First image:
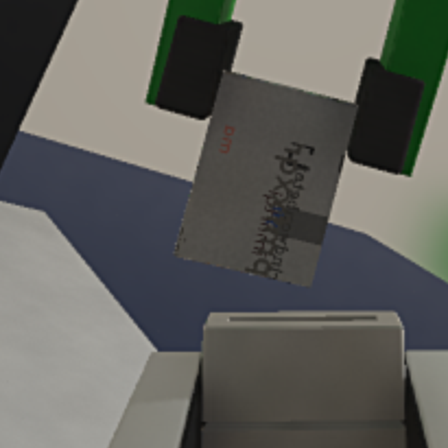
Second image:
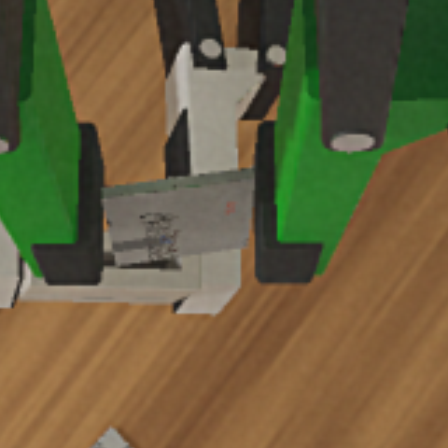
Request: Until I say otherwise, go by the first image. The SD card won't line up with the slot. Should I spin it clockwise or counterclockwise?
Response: Spin it 7° clockwise.
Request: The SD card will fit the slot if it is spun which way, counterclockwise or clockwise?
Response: clockwise
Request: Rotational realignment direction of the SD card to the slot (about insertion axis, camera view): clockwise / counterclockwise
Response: clockwise
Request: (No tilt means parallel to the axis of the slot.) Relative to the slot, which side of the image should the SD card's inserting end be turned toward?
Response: Right
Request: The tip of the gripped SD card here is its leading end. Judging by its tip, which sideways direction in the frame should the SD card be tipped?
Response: Right
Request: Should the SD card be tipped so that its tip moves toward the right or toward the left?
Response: Its tip should move toward the right.
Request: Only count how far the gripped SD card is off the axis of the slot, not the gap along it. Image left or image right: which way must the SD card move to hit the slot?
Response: Image right
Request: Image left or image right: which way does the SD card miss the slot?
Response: Image left
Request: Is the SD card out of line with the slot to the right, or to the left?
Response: left
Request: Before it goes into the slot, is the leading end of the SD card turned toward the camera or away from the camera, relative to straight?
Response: away
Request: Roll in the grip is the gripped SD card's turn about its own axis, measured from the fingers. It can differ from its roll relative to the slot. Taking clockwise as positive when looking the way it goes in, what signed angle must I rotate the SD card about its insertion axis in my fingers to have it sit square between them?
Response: 8°
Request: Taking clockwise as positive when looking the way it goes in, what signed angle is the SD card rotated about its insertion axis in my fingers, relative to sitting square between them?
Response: -8°
